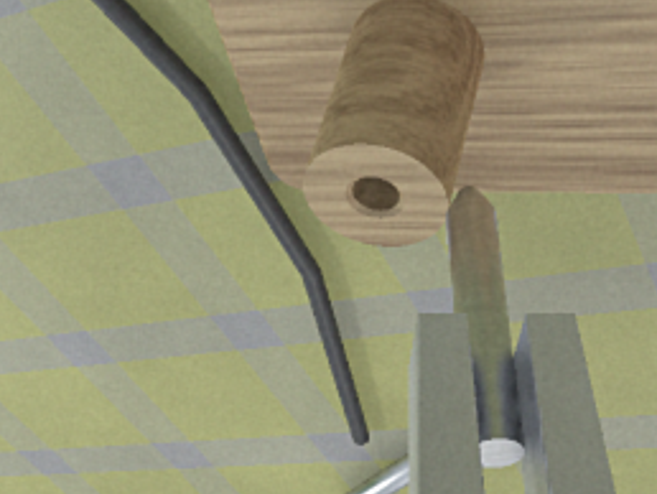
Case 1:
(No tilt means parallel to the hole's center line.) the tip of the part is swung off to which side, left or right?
left

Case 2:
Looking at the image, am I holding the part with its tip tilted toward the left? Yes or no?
Yes

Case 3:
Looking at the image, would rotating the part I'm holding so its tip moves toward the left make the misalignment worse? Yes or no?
Yes

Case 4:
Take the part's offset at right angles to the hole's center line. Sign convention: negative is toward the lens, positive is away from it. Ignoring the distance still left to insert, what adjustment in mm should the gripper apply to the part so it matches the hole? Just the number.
7

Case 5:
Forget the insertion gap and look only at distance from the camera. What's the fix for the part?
Move it away from the camera.

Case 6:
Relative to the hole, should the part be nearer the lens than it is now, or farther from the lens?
Farther

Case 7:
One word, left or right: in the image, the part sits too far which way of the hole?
right

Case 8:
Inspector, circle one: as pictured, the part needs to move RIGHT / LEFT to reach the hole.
Left

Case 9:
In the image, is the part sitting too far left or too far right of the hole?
Right
